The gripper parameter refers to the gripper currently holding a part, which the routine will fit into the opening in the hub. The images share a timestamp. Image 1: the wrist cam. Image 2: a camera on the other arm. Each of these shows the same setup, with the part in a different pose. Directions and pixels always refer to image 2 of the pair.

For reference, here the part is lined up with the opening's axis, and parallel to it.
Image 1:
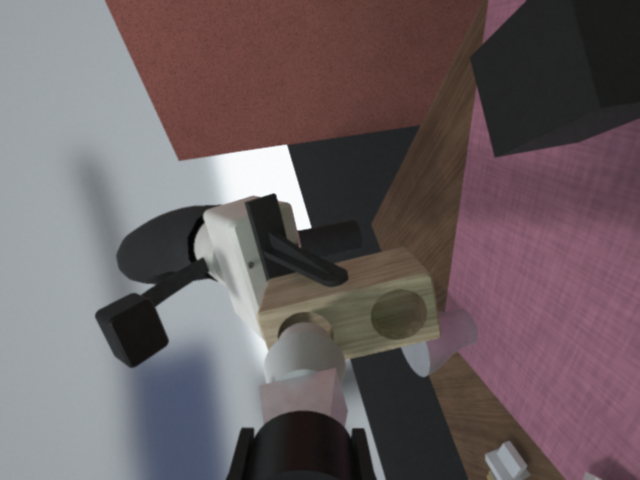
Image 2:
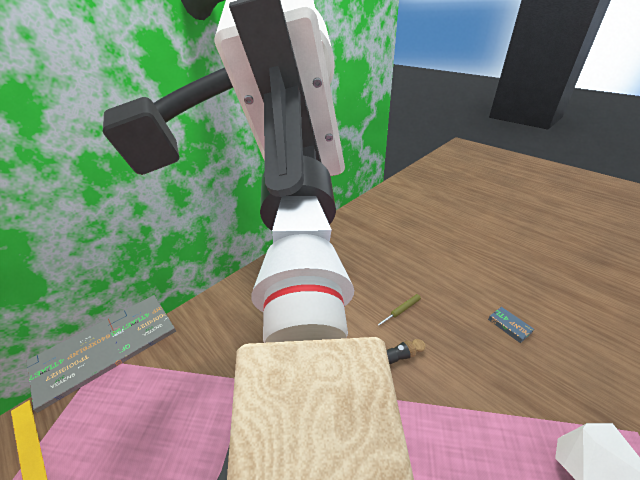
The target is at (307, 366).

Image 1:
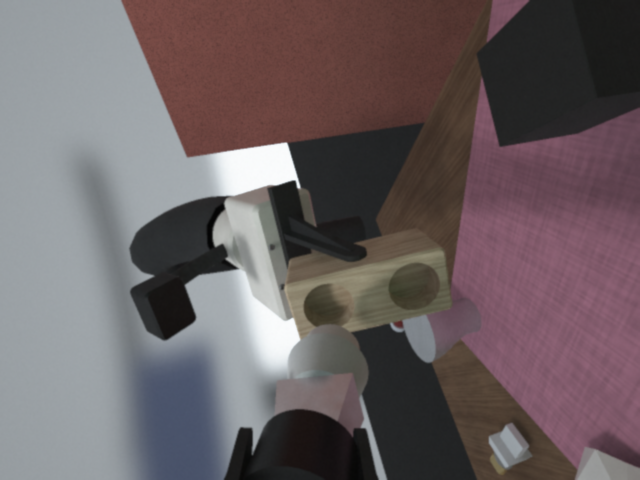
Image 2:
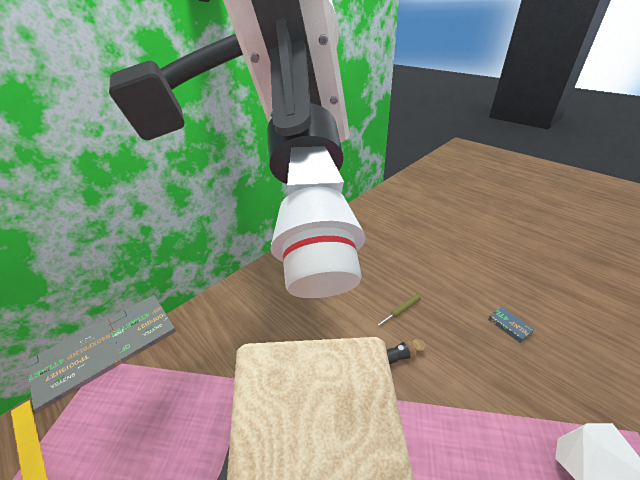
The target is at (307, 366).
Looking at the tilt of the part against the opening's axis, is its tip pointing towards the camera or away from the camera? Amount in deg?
11.0° away

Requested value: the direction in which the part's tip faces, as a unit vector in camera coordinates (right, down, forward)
[0.13, 0.88, -0.46]

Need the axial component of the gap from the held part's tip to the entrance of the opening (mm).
26.8

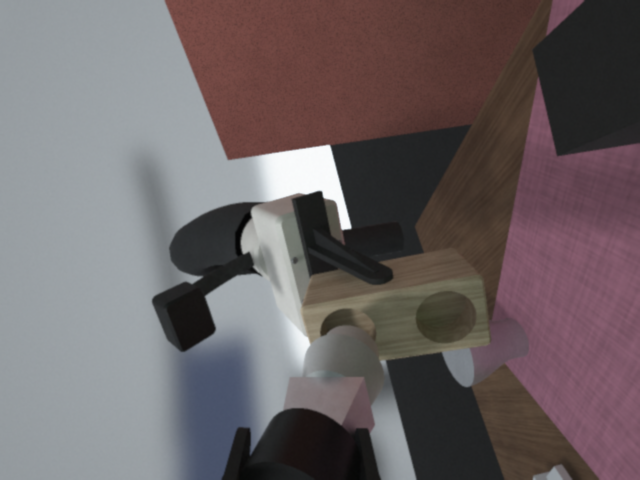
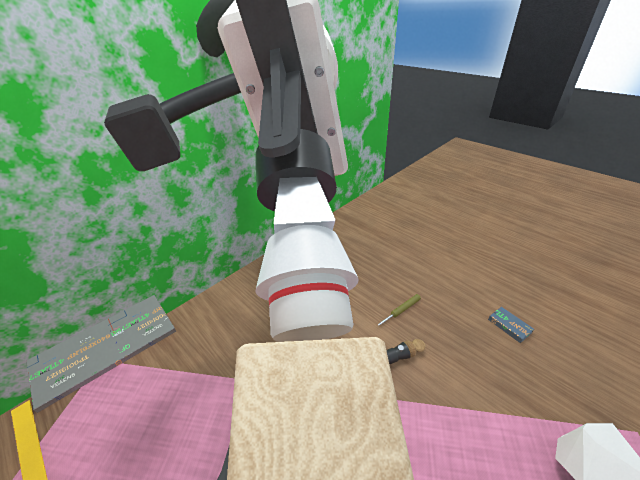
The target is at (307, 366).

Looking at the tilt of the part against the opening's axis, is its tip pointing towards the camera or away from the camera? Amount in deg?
11.9° away

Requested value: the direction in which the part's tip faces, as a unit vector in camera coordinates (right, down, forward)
[0.12, 0.89, -0.45]

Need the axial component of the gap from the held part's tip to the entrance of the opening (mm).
10.3

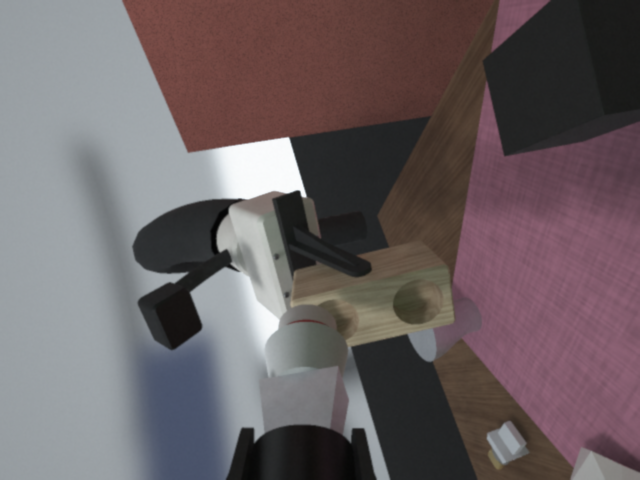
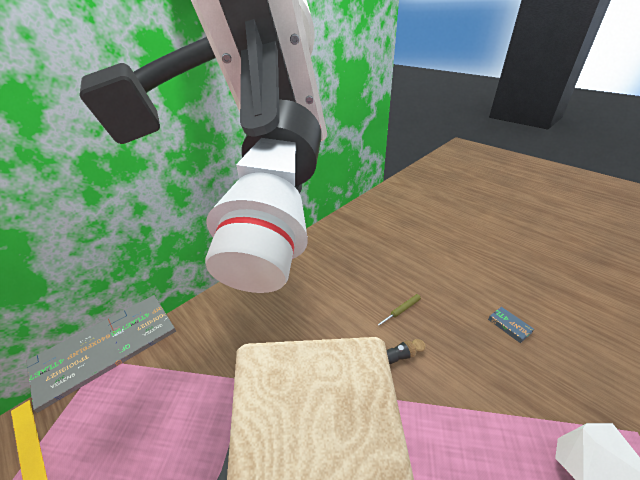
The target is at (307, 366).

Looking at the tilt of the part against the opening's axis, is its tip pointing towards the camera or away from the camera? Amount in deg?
4.2° away

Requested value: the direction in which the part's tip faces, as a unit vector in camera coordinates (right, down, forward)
[-0.12, 0.80, -0.58]

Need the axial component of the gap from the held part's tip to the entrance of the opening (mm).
27.0

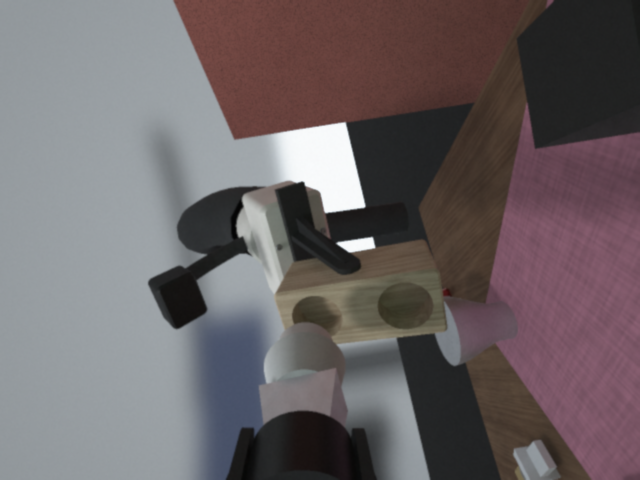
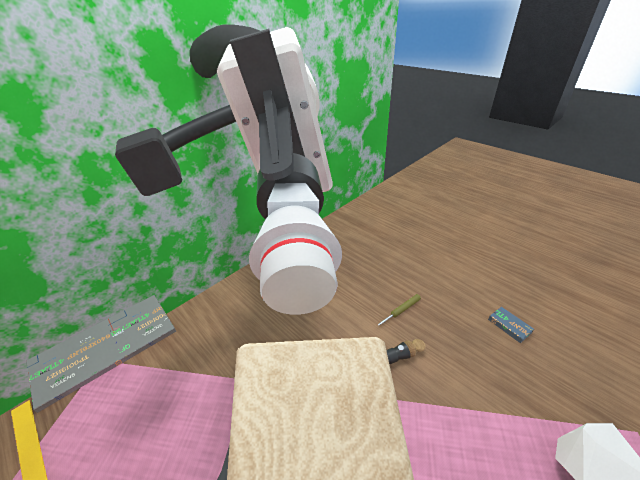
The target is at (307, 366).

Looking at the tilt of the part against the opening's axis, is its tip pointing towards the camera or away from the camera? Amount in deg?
10.5° towards

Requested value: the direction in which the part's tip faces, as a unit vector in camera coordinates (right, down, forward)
[0.12, 0.65, -0.75]

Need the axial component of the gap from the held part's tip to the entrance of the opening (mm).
25.1
